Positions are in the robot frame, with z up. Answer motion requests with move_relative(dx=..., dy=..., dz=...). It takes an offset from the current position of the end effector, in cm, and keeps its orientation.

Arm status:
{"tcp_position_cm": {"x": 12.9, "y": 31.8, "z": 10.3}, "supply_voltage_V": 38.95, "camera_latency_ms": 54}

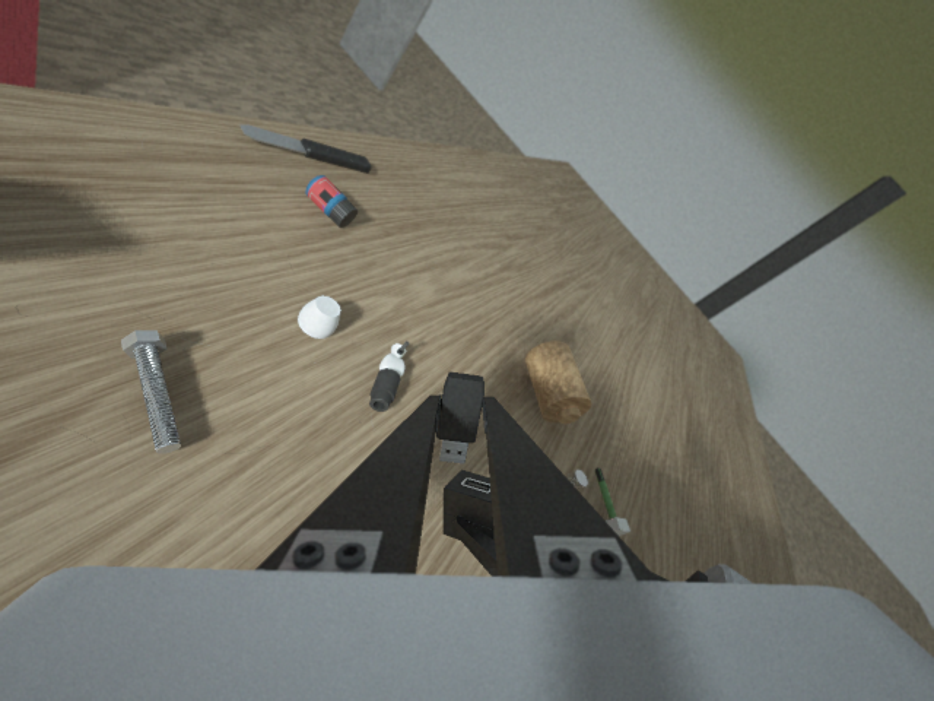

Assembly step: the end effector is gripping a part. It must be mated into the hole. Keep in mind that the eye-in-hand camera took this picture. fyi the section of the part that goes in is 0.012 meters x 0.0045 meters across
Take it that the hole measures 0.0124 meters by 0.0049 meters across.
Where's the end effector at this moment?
{"x": 12.9, "y": 31.8, "z": 10.3}
